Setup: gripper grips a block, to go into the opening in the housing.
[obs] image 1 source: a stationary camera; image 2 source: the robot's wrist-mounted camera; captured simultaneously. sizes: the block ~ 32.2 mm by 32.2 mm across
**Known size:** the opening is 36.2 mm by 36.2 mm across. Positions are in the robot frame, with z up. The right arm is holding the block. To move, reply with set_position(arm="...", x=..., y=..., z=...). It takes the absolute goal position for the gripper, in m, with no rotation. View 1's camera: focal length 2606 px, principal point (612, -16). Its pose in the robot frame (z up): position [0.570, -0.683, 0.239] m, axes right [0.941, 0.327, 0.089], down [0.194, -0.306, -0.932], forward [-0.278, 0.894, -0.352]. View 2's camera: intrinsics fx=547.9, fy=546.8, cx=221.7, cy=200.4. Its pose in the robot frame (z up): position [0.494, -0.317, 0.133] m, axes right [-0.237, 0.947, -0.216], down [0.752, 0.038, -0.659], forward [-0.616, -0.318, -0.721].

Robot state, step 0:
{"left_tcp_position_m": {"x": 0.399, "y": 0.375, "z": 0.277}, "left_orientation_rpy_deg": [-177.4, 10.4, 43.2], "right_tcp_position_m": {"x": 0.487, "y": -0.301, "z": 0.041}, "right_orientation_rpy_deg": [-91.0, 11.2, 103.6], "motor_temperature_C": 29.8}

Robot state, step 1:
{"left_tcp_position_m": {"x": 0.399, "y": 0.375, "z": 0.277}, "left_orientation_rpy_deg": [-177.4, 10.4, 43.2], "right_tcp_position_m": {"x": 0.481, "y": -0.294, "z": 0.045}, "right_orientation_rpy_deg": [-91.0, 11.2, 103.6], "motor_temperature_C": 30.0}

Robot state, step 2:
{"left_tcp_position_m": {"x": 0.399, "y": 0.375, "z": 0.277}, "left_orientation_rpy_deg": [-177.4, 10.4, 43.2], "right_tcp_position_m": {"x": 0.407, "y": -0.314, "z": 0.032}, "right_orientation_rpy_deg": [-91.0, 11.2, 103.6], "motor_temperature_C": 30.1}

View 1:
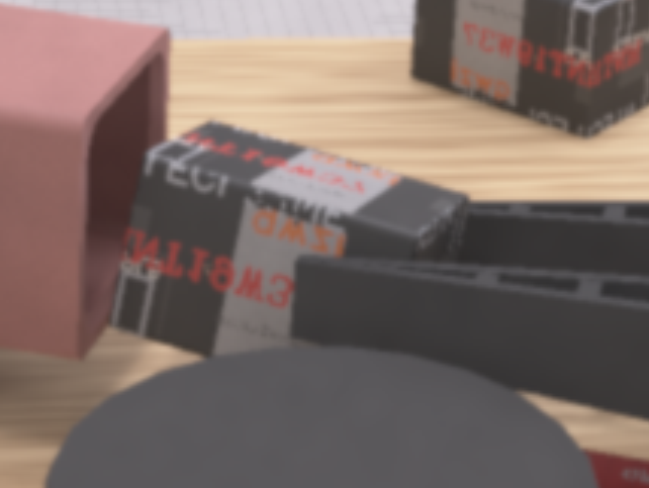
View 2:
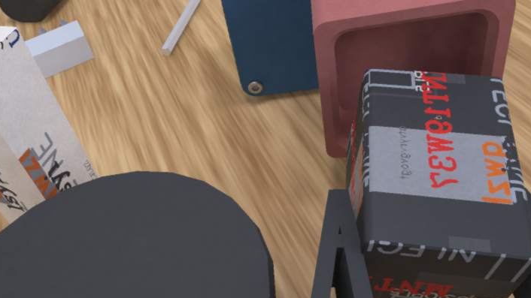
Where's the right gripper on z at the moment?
0.032 m
